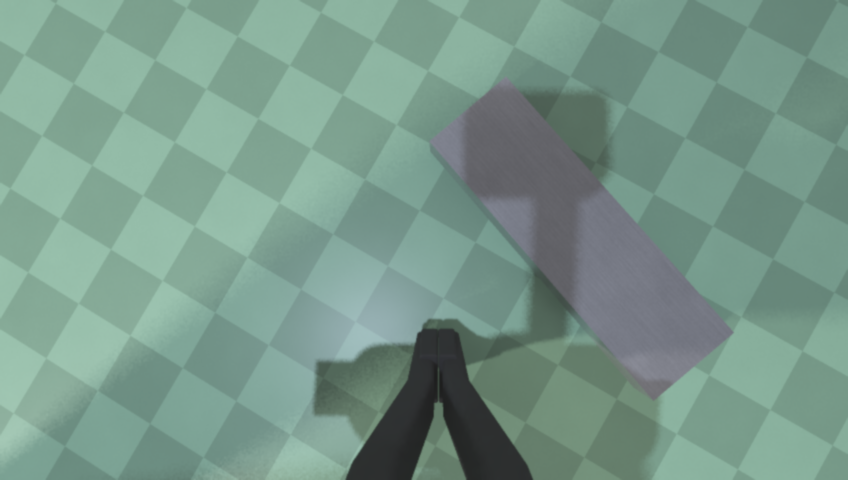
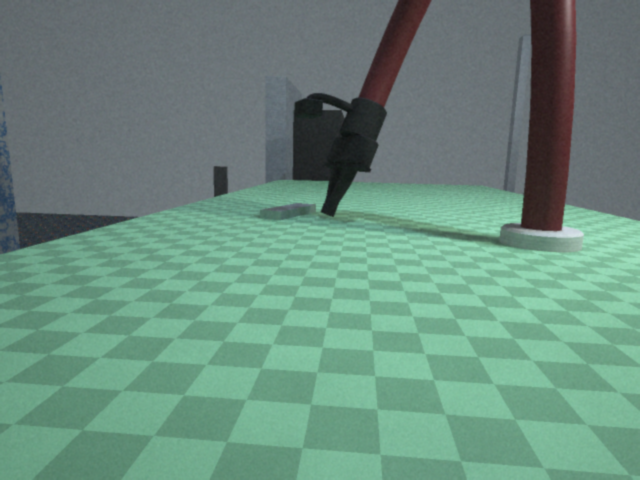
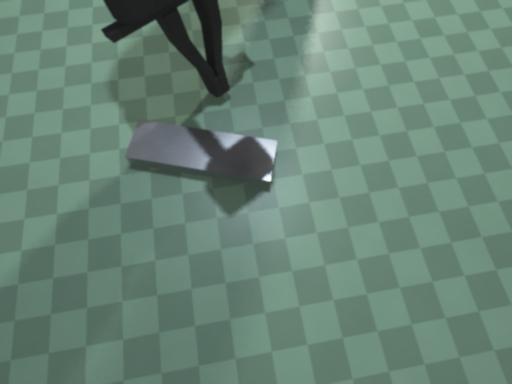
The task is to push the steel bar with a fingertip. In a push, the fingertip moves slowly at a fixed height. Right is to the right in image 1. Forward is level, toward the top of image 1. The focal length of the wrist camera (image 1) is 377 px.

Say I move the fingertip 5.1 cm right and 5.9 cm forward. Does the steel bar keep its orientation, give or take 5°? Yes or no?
No
